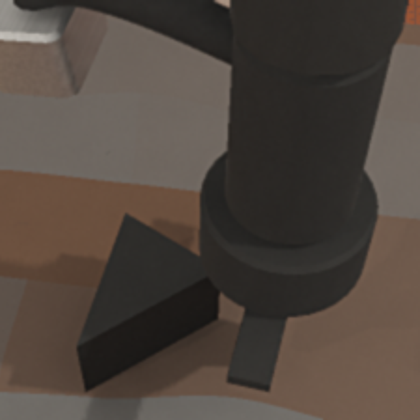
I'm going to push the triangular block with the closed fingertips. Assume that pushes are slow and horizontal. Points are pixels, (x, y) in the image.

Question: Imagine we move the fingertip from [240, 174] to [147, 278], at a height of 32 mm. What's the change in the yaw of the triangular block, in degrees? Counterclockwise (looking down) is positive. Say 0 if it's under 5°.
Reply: 0
